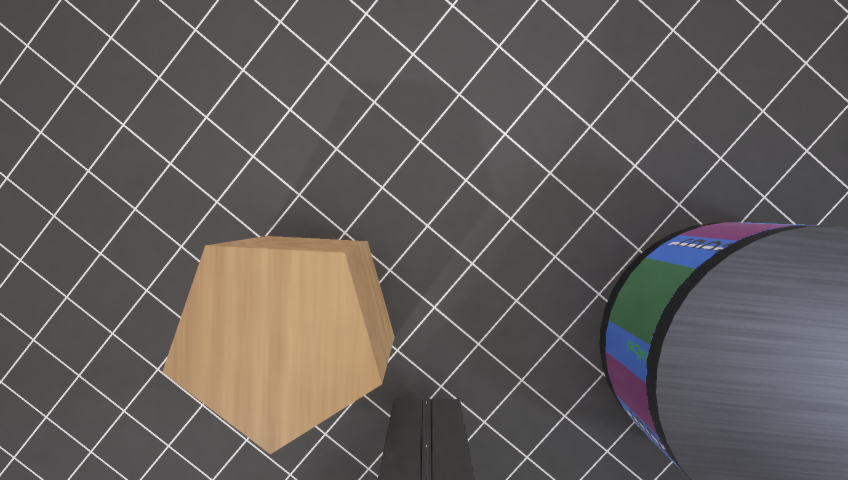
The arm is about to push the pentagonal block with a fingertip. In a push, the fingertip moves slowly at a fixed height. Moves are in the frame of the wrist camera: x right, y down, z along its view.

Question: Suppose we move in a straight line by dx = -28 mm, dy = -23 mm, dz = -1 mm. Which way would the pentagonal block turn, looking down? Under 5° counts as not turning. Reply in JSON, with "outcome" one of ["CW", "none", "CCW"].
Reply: {"outcome": "none"}
